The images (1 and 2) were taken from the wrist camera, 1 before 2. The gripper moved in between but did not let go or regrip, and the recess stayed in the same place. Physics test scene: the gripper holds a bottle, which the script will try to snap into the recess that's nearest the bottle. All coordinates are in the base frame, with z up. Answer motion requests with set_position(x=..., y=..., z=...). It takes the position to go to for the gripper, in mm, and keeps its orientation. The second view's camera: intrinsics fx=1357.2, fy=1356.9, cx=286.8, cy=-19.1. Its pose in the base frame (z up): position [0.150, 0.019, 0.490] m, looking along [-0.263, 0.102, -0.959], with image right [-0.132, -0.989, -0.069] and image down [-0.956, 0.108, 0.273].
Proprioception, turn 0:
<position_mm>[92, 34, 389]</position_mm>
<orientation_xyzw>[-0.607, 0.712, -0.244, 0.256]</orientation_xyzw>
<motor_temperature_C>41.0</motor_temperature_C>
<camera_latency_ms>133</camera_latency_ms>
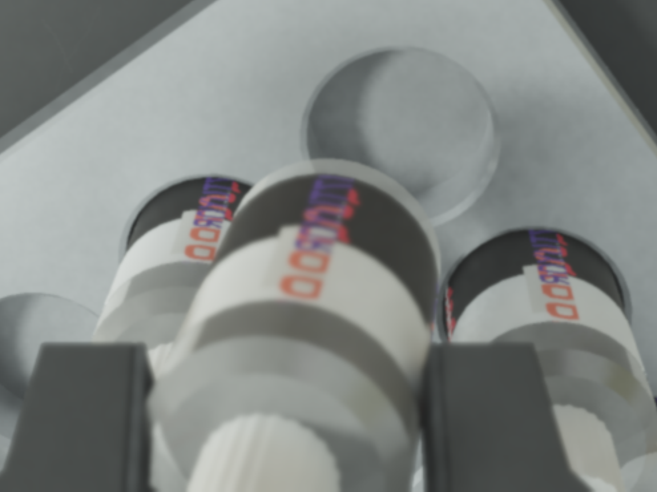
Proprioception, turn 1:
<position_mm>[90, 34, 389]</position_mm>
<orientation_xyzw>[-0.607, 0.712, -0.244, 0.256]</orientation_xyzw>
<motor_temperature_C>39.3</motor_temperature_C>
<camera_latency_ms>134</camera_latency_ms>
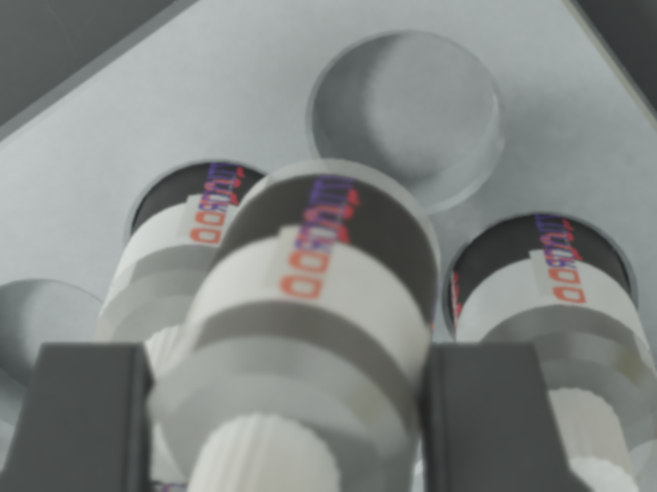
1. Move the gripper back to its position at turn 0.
set_position(x=92, y=34, z=389)

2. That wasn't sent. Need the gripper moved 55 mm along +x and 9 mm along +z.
set_position(x=145, y=34, z=398)
